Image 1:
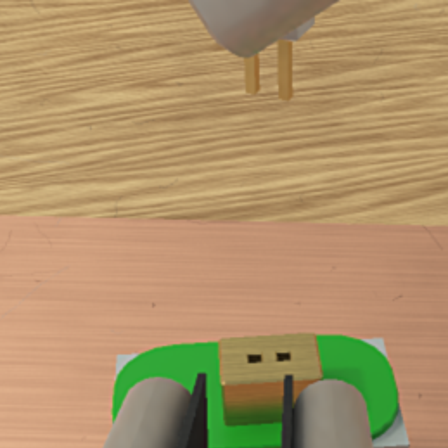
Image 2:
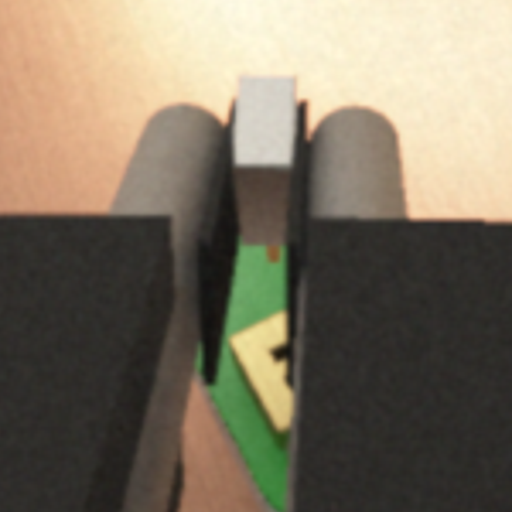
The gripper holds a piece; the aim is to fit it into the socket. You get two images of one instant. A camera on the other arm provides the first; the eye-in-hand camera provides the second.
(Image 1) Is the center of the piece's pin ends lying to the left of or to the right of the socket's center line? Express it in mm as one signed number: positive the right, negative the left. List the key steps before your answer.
Tip at [269, 94], socket at [269, 356]
Gap along the axis ≈ 48.6 mm
Pushed straight in, it lands at [275, 358]
Its miss has a component of 6.1 px to the right
Scale that way ≈ 5.68 px/mm
Offset = 6.1 / 5.68 = 1.1 mm
So: 1.1

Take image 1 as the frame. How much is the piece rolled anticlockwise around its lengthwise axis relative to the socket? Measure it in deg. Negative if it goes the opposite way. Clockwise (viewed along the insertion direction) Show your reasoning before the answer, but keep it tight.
Across its tip, its midline runs from [247, 90] to [290, 98]
Matched to the socket, that would run from [245, 95] to [292, 93]
So it's rolled about 30° clockwise
So: -30
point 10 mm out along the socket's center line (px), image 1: [268, 311]
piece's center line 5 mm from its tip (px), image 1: [268, 59]
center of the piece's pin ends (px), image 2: [275, 238]
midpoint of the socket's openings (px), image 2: [287, 366]
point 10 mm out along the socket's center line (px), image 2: [285, 343]
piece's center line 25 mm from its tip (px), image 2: [265, 132]
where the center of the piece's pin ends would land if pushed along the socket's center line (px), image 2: [286, 373]
